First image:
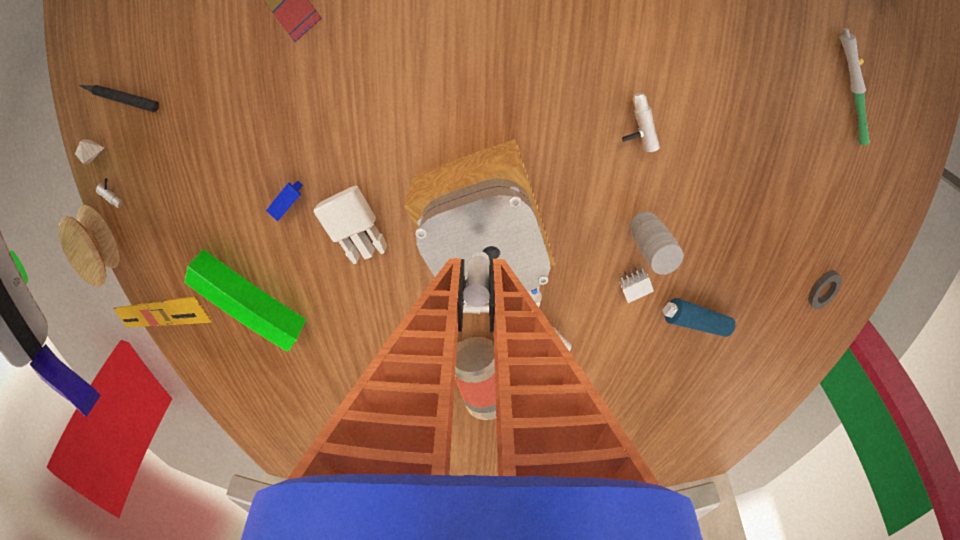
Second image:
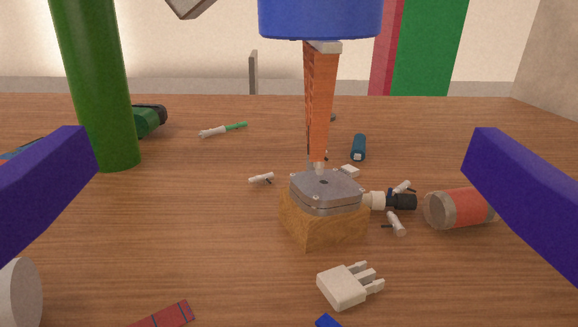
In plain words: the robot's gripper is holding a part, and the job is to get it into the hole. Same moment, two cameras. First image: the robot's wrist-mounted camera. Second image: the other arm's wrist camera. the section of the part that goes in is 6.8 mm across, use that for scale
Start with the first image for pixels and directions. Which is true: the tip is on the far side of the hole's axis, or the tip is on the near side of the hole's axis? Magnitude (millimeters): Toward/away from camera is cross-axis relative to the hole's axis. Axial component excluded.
Near side, 6 mm
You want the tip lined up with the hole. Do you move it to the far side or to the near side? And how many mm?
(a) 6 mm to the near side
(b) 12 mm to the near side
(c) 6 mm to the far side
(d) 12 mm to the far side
c
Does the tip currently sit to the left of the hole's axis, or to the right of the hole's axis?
Left
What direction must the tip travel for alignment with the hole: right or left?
Right
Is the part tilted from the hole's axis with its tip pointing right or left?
Right
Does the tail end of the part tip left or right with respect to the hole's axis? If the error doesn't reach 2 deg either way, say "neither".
Left
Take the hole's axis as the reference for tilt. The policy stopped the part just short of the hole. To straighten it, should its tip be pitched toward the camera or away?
Its tip should be pitched toward the camera.
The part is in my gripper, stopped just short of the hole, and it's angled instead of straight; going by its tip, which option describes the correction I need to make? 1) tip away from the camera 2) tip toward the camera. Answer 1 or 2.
2
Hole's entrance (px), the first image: [491, 253]
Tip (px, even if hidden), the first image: [480, 257]
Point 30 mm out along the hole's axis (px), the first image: [494, 304]
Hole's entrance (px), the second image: [323, 181]
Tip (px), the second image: [319, 173]
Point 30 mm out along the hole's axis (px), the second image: [328, 148]
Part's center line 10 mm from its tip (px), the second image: [318, 163]
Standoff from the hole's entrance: 9 mm
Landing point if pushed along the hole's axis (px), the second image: [318, 184]
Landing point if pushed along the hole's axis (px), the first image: [480, 243]
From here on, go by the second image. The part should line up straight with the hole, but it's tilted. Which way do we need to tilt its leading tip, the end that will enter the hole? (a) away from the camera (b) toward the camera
b
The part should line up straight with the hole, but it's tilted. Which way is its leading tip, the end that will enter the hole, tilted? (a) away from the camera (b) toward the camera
a
